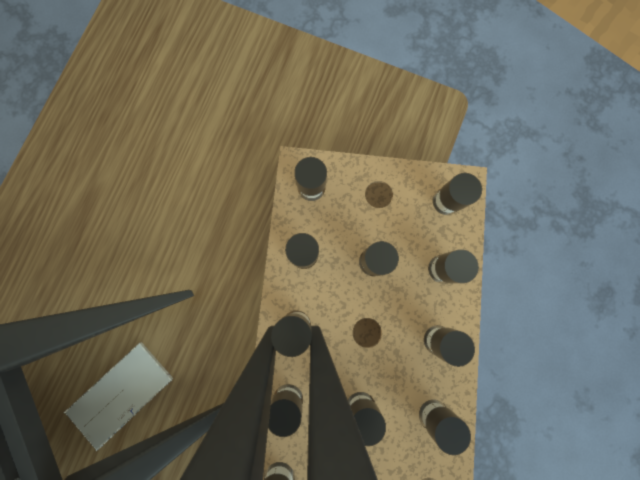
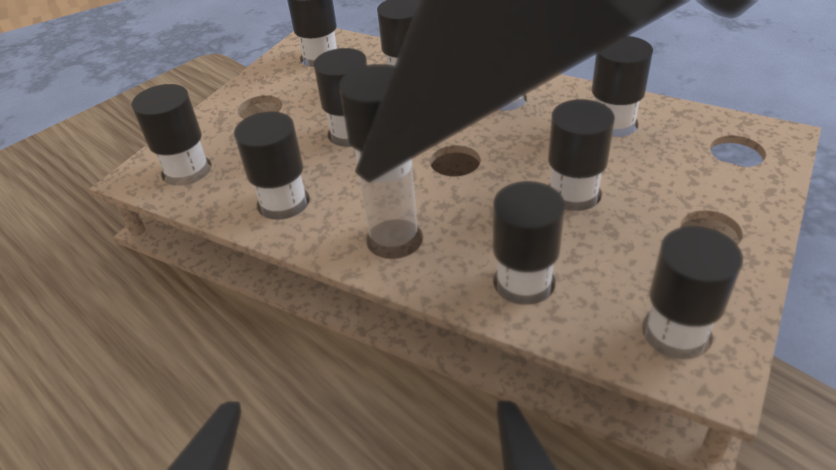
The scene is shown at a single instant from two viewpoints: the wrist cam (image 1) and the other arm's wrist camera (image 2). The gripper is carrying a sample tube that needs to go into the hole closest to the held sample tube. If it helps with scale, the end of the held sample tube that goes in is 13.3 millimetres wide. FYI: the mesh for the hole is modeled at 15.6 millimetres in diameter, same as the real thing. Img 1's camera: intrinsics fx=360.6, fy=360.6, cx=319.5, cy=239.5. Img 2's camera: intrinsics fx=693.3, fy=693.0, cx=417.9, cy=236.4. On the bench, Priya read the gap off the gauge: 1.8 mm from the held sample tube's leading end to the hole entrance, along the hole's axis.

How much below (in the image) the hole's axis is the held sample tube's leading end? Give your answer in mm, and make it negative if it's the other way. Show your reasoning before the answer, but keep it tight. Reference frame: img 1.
Tip at (297, 324), hole at (296, 325)
Gap along the axis ≈ 1.8 mm
Pushed straight in, it lands at (297, 324)
Its miss has a component of 1.1 px toward the top of the picture
Scale that way ≈ 1.94 px/mm
Offset = 1.1 / 1.94 = 0.6 mm
Answer: -0.6
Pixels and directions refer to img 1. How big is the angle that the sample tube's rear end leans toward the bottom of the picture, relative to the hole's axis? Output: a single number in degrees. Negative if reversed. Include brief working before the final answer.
Tip at (297, 324)
30 mm back along its center line: (293, 331)
If it were straight, that would be at (293, 331)
The difference has a component of 0.1 px toward the top of the picture
At about 2.33 px/mm, that's 0.1 / 2.33 = 0.0 mm
Its rear end leans asin(0.0 / 30) = 0° that way
Answer: 0
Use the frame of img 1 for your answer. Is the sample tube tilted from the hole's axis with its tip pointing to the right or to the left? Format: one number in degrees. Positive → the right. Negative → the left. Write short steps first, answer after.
Tip at (297, 324)
30 mm back along its center line: (293, 331)
If it were straight, that would be at (293, 331)
The difference has a component of 0.0 px to the left
At about 2.28 px/mm, that's 0.0 / 2.28 = 0.0 mm
Its rear end leans asin(0.0 / 30) = 0° that way
Answer: 0
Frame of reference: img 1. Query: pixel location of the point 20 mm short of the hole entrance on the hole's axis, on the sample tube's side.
(293, 329)
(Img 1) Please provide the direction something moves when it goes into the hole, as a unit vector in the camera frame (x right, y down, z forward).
[-0.01, 0.13, 0.99]
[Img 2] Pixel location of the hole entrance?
(394, 238)
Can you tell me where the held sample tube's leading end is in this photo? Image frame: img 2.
(393, 231)
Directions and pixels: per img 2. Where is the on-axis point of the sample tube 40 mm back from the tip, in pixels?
(377, 106)
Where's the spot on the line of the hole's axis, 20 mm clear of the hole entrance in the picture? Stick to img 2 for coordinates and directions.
(387, 181)
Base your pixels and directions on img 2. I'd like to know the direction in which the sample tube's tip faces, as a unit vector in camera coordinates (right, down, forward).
[0.07, 0.72, 0.69]
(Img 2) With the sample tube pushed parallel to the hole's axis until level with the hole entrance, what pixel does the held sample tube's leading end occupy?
(393, 236)
